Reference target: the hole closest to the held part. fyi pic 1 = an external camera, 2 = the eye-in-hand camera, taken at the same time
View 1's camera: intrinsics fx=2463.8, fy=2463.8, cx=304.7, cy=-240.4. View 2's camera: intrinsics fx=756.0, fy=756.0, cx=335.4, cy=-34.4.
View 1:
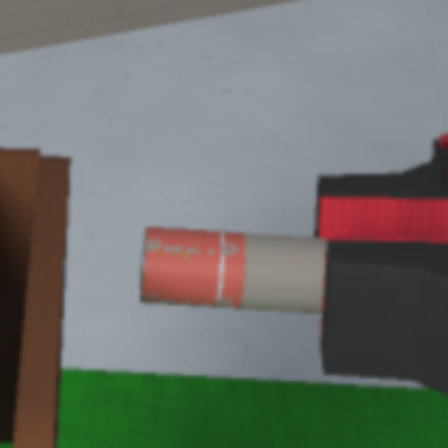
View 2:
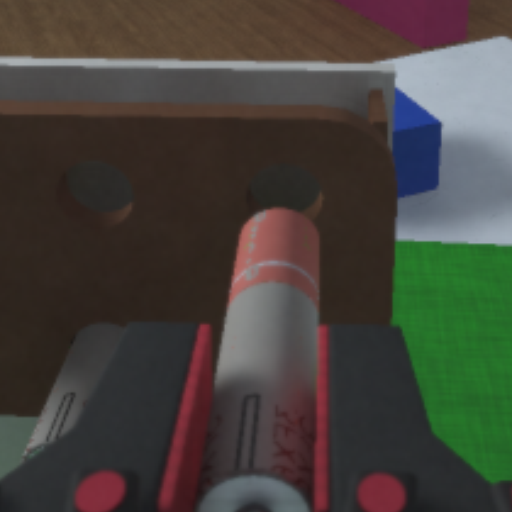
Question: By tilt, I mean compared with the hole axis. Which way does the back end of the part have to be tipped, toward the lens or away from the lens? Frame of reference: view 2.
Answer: Toward the lens
